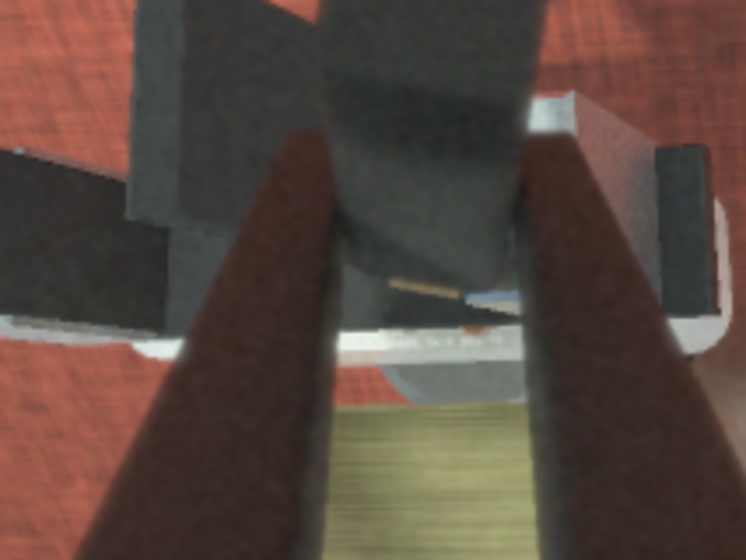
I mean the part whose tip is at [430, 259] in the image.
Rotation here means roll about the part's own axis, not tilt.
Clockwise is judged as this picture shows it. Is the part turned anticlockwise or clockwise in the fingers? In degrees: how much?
clockwise, 10.5°

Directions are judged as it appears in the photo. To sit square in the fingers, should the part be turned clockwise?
no

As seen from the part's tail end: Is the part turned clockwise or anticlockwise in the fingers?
clockwise
